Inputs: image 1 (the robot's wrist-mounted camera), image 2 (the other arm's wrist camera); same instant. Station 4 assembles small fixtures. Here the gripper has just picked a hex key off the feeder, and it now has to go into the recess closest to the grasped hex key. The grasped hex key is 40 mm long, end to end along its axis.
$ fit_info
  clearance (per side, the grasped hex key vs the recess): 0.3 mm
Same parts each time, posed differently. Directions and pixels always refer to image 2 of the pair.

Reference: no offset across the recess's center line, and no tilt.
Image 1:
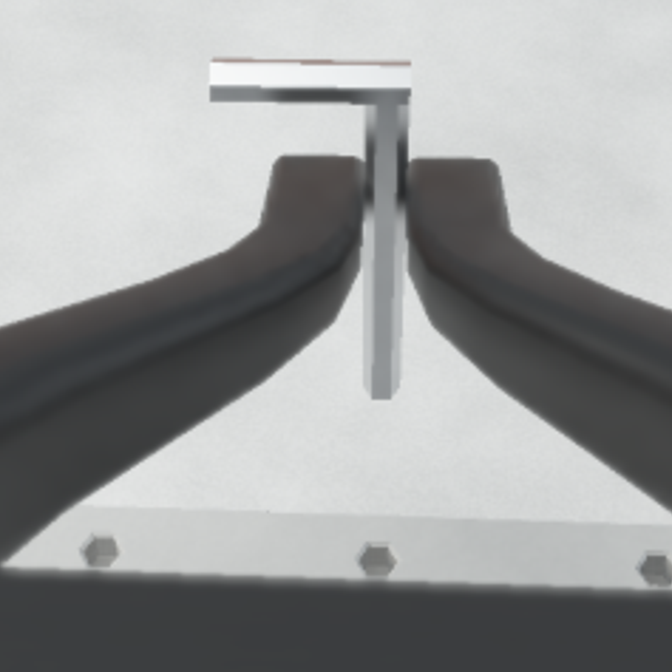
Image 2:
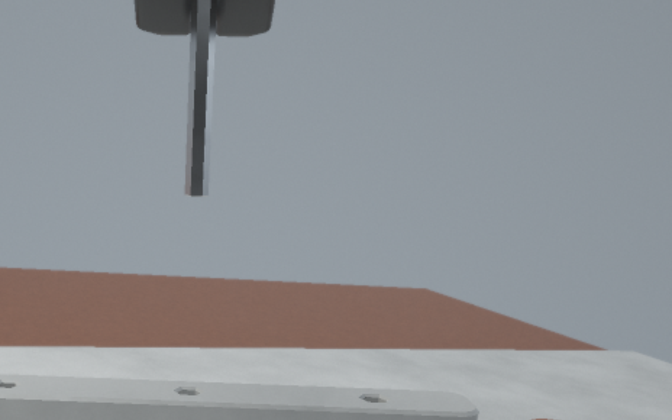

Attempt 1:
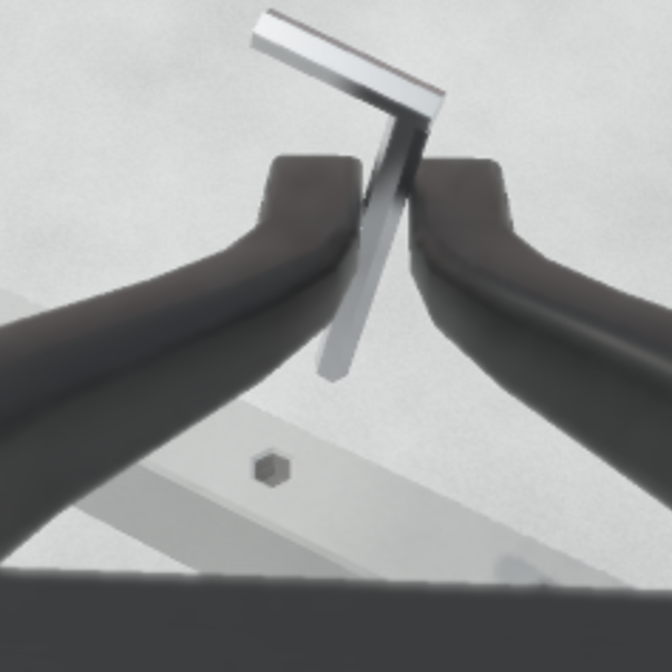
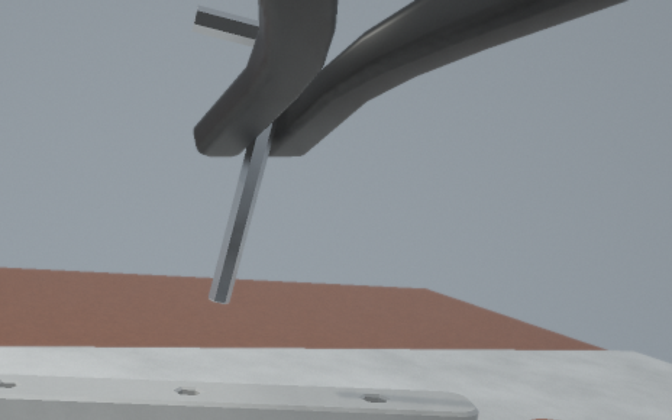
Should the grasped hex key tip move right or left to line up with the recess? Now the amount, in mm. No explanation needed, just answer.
left, 4.0 mm
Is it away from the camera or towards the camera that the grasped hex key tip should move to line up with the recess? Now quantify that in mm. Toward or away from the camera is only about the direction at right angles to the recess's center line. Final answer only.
towards, 4.5 mm
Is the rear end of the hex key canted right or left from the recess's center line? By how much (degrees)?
right, 12 degrees

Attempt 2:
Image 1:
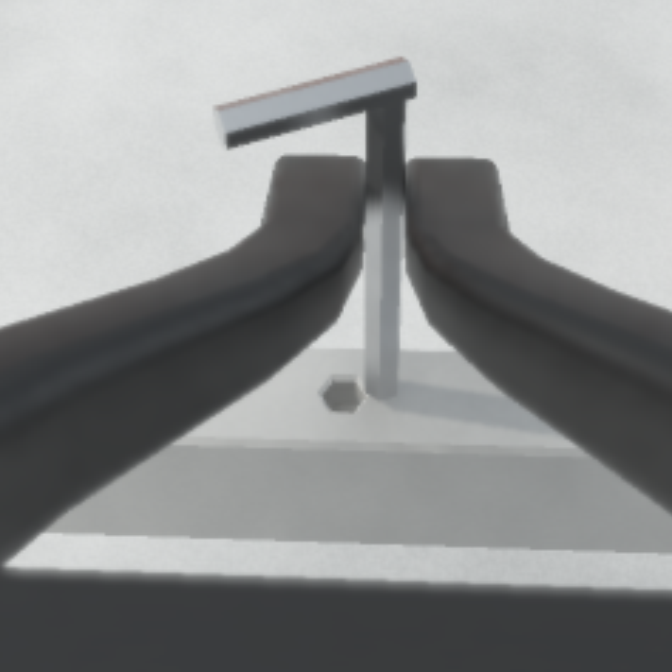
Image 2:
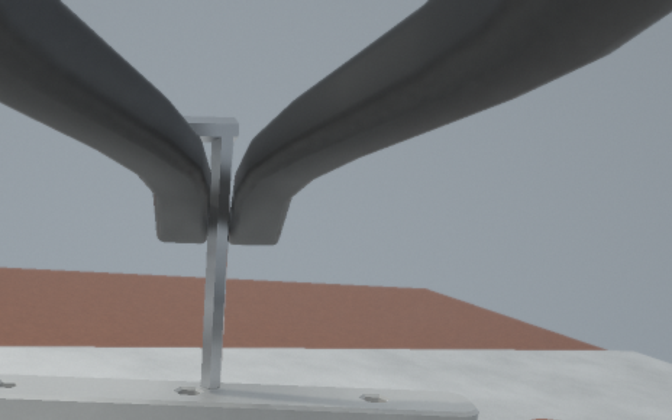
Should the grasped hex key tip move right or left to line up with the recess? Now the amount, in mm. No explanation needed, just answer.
left, 3.4 mm
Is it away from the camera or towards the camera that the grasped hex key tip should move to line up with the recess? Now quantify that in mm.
towards, 0.3 mm
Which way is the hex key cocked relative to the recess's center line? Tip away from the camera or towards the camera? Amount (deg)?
0 degrees
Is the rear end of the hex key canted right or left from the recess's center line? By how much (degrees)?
0 degrees

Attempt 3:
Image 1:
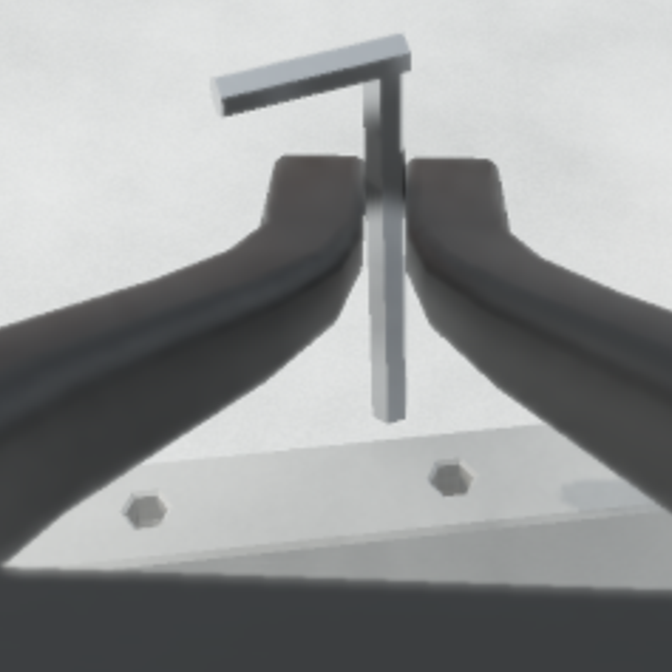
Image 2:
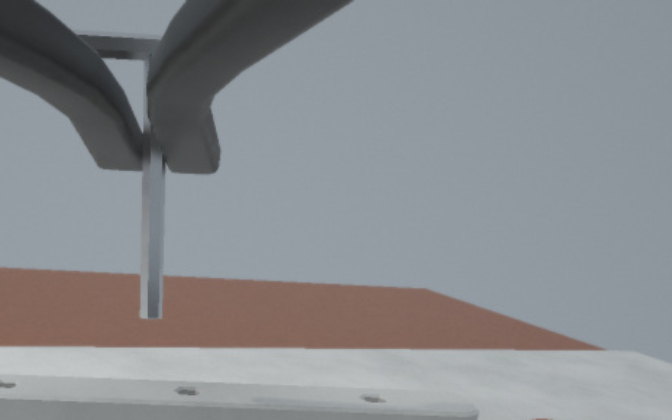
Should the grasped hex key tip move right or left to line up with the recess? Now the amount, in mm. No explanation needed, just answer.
right, 6.1 mm
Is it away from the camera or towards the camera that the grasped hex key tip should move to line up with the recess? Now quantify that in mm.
away, 0.6 mm
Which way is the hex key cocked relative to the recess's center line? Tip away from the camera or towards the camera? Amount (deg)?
towards, 6 degrees
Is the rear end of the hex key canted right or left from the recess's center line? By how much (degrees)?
0 degrees

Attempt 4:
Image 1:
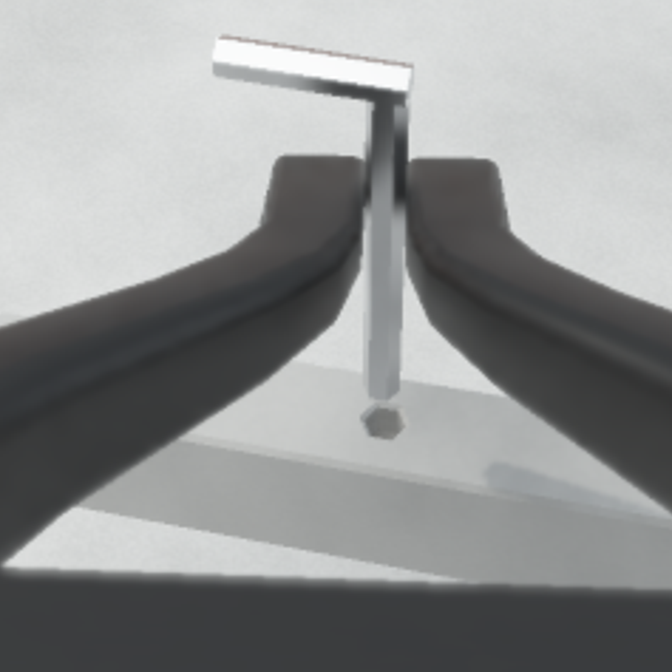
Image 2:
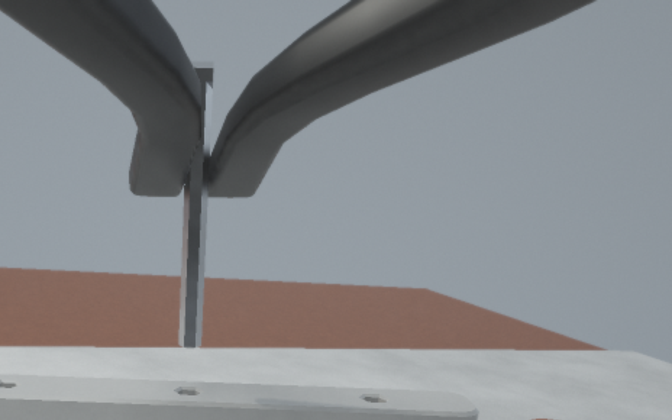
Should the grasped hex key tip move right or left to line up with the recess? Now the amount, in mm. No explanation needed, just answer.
right, 0.1 mm
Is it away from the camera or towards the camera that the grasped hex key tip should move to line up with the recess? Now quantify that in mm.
away, 2.0 mm
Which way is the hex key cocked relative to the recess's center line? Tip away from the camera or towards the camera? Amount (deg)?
0 degrees
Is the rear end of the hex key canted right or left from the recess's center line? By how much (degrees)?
0 degrees
